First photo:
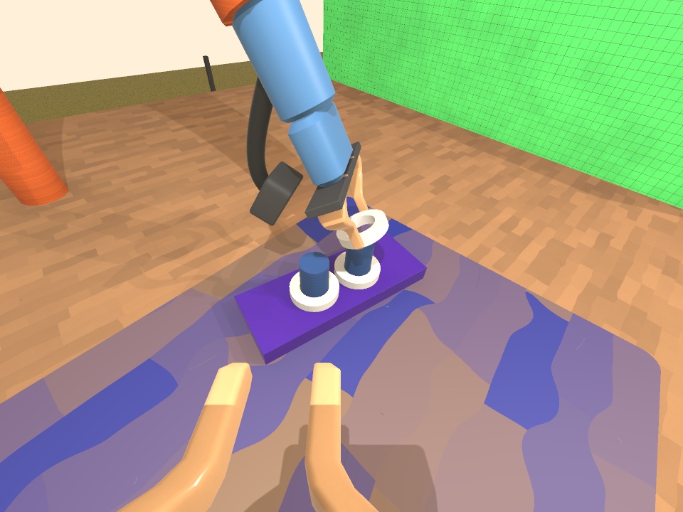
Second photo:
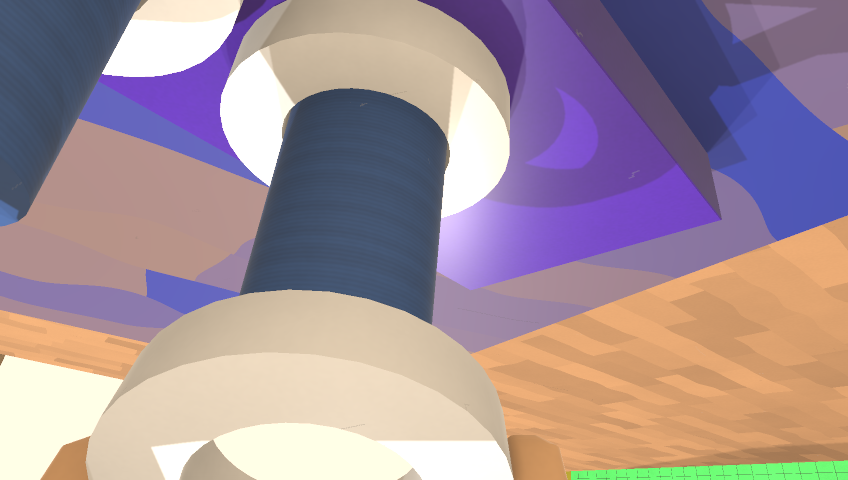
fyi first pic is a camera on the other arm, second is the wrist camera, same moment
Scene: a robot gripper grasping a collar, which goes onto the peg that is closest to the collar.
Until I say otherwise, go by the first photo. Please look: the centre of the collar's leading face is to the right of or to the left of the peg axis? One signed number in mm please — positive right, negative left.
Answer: 2
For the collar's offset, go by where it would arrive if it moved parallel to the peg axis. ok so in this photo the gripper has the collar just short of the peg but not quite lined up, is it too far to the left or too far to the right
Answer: too far to the right
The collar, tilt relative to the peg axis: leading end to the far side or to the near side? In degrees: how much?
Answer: Near side, 5.6°
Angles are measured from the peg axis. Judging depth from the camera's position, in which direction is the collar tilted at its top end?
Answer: Away from the camera's position
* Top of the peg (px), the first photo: [360, 242]
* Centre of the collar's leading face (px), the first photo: [363, 232]
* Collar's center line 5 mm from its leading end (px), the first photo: [361, 227]
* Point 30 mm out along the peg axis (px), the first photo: [364, 215]
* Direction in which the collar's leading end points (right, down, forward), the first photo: [0.40, 0.75, 0.53]
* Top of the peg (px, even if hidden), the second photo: [333, 333]
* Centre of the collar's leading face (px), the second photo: [319, 433]
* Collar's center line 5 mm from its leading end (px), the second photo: [311, 471]
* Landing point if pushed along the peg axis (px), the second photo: [336, 337]
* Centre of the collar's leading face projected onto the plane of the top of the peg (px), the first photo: [362, 242]
